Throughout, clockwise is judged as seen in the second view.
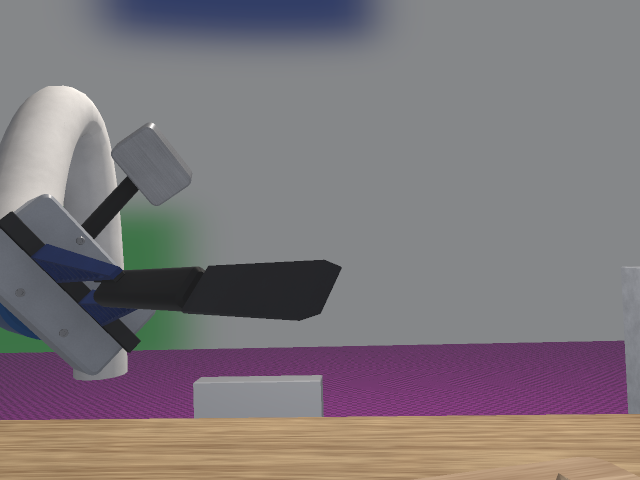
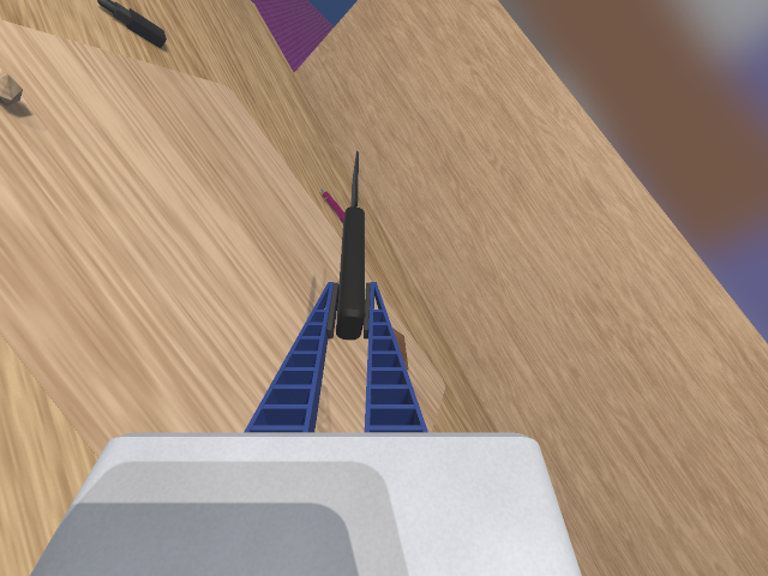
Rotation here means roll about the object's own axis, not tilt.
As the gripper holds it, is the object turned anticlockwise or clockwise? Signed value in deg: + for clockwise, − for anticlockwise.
11
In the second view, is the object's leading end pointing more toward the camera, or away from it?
away
